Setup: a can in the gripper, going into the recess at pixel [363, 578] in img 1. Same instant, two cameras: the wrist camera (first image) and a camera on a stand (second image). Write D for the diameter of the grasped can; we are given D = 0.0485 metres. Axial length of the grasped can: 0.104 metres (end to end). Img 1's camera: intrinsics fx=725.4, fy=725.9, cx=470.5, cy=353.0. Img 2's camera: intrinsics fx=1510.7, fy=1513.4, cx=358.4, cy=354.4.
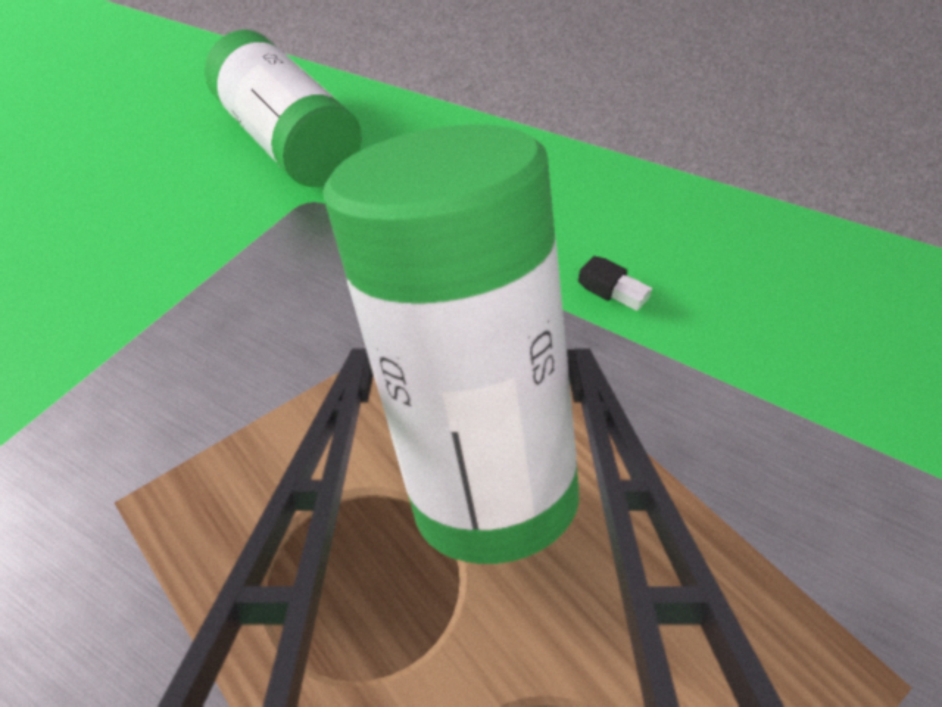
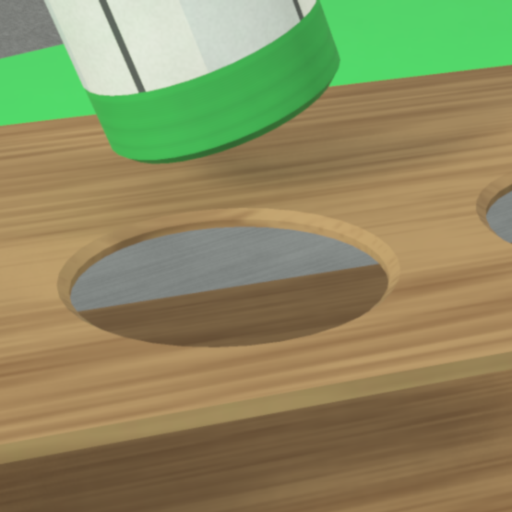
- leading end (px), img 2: [227, 107]
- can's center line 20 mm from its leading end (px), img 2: [190, 14]
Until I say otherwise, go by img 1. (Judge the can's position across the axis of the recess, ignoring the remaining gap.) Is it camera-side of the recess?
No.
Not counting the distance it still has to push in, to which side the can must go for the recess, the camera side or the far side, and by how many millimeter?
To the camera side, 13 mm.
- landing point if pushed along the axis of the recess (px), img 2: [232, 186]
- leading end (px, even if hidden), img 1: [496, 501]
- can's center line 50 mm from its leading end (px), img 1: [471, 364]
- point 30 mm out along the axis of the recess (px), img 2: [220, 107]
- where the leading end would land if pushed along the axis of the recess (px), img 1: [494, 527]
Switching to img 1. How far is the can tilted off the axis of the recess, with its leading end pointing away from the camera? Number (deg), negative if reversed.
-16.5
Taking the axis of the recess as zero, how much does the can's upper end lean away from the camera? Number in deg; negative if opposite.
16.5
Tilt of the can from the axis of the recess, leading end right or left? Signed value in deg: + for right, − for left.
8.4
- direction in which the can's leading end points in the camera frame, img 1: [0.15, 0.81, 0.56]
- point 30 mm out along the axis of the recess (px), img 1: [353, 532]
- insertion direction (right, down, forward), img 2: [0.01, 0.89, 0.45]
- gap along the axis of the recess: 17 mm
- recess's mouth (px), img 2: [229, 270]
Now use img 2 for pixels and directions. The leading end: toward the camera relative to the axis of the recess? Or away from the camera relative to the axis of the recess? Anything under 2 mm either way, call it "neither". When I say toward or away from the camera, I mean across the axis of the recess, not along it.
away
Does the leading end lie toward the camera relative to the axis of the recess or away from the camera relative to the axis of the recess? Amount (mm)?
away, 42 mm
